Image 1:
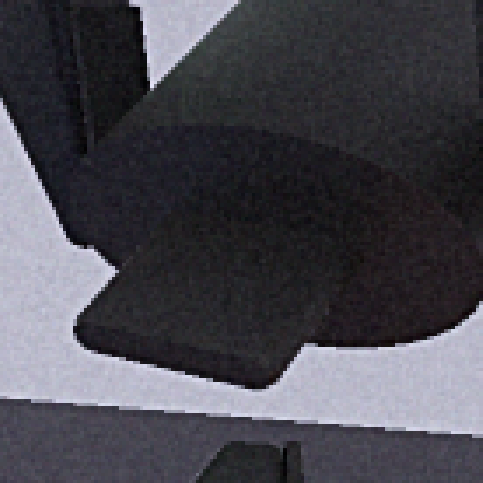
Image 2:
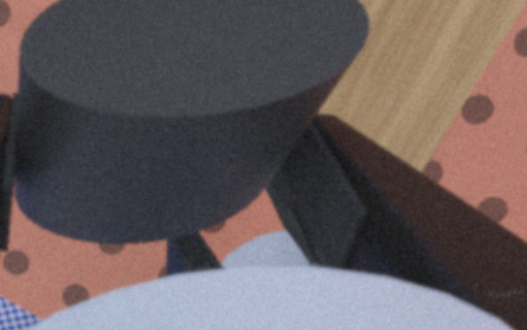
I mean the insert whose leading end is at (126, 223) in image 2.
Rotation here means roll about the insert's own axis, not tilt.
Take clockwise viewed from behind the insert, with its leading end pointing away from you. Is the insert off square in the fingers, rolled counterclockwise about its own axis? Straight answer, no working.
yes

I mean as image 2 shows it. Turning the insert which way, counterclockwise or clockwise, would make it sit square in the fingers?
clockwise

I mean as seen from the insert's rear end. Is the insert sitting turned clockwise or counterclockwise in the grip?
counterclockwise

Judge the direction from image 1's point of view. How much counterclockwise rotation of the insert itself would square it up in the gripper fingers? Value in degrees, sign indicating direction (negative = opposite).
16

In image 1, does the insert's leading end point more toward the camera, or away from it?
toward
